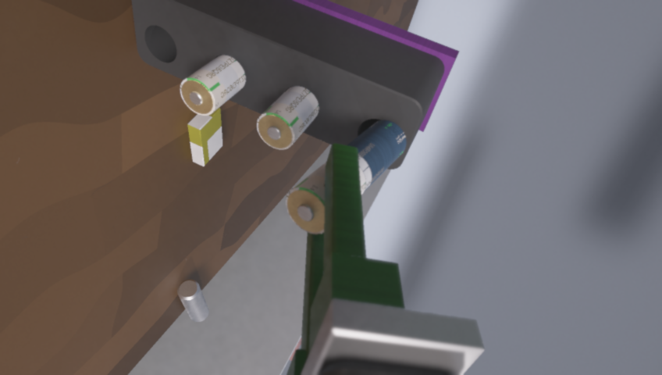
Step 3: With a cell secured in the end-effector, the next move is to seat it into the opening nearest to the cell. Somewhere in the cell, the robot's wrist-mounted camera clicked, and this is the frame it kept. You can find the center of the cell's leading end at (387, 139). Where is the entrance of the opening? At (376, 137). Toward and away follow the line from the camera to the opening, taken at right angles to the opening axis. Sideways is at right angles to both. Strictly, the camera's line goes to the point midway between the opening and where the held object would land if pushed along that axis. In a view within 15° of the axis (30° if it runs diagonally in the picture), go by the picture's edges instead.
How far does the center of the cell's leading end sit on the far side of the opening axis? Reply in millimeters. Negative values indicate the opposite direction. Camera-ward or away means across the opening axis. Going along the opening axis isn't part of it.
-4.3
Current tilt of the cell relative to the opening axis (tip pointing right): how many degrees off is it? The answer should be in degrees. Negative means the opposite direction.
10
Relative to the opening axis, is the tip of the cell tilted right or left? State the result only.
Right
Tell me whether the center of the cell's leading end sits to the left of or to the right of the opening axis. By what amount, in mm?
Right, 4.6 mm
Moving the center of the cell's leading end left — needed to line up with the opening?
Yes
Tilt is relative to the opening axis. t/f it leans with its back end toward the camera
true
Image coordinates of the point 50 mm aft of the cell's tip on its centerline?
(329, 191)
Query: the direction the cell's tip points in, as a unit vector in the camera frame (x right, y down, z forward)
[0.51, -0.46, 0.73]
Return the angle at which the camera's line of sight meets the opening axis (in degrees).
37°
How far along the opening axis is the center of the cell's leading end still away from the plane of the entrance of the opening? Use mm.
3.2 mm
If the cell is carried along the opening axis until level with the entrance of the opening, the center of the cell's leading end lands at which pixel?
(389, 135)
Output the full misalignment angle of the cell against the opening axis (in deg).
11°
